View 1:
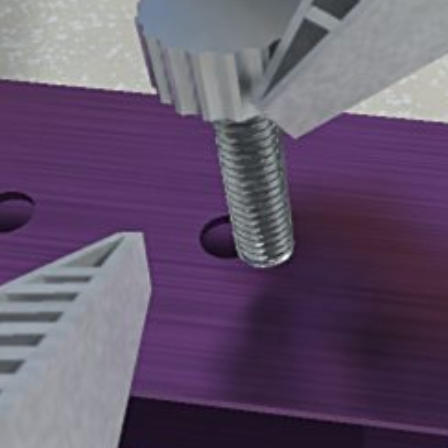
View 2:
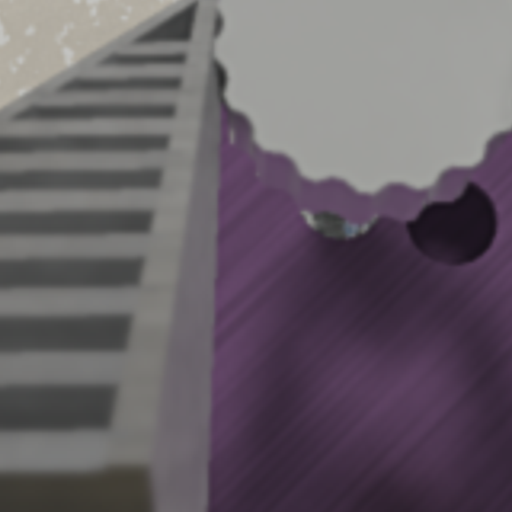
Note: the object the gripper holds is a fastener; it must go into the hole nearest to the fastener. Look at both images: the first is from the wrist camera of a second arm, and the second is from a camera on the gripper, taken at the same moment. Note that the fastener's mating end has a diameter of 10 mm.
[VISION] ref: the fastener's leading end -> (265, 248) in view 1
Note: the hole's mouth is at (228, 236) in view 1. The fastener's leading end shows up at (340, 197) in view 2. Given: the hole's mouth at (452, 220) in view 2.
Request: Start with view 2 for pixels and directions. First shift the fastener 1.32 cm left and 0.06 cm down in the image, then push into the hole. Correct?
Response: No. That move goes the wrong way. Tilt the fastener's upper end 5.3° left, pivoting on its tip. Shift the fastener 1.32 cm right and 0.06 cm down in the image. Then slide it straight in.
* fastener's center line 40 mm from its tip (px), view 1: (234, 37)
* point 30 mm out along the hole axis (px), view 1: (212, 112)
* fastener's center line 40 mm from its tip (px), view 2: (368, 61)
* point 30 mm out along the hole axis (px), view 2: (472, 143)
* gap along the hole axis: 0.93 cm
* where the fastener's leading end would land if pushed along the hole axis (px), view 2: (342, 217)
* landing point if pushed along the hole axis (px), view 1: (268, 281)
